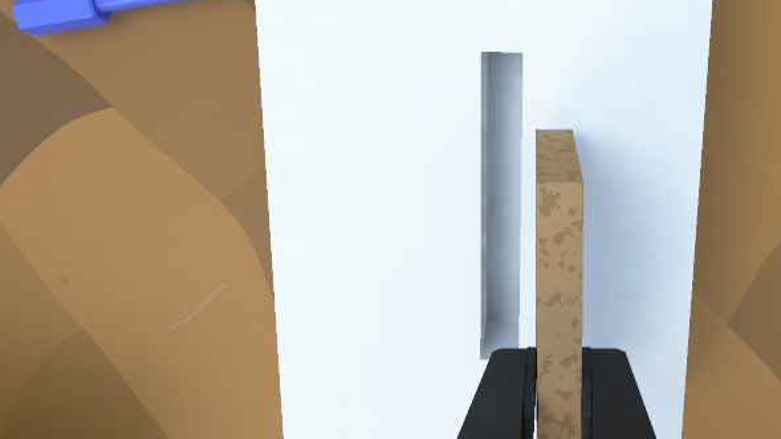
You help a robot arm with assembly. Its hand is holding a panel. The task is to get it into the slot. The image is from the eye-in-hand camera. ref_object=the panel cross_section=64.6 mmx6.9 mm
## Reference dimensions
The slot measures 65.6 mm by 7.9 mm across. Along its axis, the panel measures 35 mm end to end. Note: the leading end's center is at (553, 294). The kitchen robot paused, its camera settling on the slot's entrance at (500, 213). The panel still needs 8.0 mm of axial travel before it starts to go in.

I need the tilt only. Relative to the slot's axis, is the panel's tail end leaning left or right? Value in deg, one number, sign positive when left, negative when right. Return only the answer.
-2
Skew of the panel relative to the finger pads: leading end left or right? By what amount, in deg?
3 degrees left
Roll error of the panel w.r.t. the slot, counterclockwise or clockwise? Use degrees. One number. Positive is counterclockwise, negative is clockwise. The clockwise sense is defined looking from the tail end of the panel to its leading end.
1
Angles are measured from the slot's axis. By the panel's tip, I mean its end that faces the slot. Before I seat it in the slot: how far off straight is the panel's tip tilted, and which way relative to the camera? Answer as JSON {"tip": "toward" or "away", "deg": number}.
{"tip": "away", "deg": 7}
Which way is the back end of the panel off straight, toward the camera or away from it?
Toward the camera, by 7°.
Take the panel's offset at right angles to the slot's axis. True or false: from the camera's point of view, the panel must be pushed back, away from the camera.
False
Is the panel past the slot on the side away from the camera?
Yes
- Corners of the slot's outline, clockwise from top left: (480, 51), (523, 52), (518, 360), (480, 359)
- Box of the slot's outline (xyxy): [480, 51, 523, 360]
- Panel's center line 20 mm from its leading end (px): (556, 342)
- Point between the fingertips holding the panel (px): (559, 359)
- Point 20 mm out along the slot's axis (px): (492, 263)
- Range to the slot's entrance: 18.3 cm
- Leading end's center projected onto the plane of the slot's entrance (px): (554, 273)
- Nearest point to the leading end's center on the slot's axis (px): (497, 232)
